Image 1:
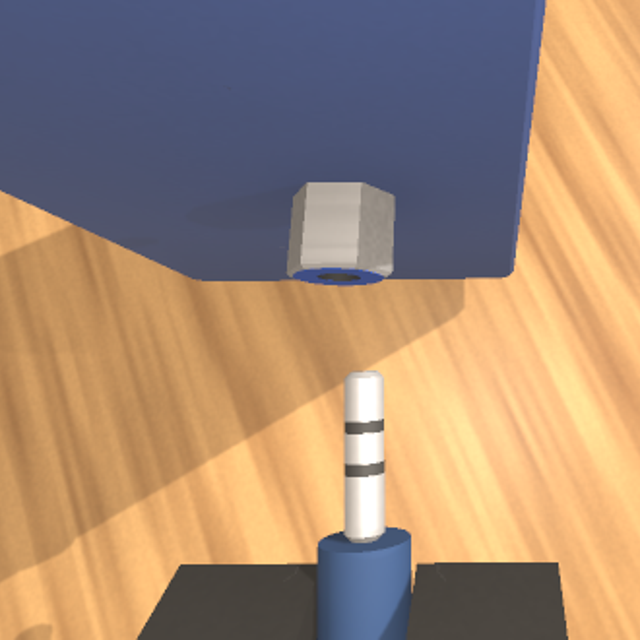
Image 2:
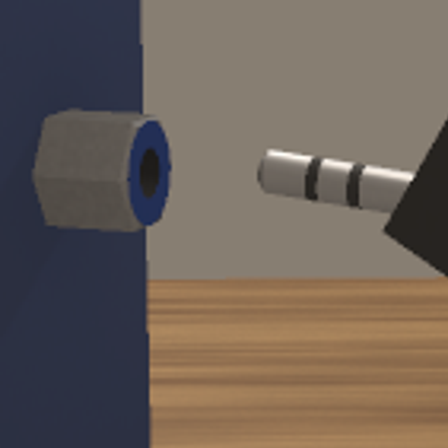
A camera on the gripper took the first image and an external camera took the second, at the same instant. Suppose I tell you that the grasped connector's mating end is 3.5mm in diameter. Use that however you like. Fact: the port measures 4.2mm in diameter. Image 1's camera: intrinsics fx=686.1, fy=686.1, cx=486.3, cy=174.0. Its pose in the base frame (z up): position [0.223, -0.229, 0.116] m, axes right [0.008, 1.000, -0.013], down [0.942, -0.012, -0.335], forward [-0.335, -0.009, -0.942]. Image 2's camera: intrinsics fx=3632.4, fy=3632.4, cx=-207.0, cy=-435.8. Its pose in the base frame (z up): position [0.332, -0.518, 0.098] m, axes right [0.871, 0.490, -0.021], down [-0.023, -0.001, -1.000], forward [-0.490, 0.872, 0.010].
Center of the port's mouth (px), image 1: (338, 277)
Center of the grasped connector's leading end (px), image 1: (364, 371)
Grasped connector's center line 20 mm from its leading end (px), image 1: (365, 616)
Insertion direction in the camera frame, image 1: [-0.01, -0.94, 0.34]
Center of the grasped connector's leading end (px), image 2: (263, 170)
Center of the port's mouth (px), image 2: (149, 173)
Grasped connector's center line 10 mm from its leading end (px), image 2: (380, 189)
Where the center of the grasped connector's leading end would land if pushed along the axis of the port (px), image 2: (163, 164)
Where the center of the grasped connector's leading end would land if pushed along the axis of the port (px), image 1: (368, 276)
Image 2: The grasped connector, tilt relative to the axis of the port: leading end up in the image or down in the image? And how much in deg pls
Up, 5°
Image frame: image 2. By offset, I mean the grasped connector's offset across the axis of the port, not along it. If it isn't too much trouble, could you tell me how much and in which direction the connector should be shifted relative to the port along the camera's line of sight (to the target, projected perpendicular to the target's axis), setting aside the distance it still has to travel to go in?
2.8 mm toward the camera
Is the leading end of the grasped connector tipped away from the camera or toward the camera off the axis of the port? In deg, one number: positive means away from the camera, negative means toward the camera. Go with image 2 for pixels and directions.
-3
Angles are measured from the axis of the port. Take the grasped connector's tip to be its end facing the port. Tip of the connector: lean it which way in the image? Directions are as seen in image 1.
Right
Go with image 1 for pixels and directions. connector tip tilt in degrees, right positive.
-3
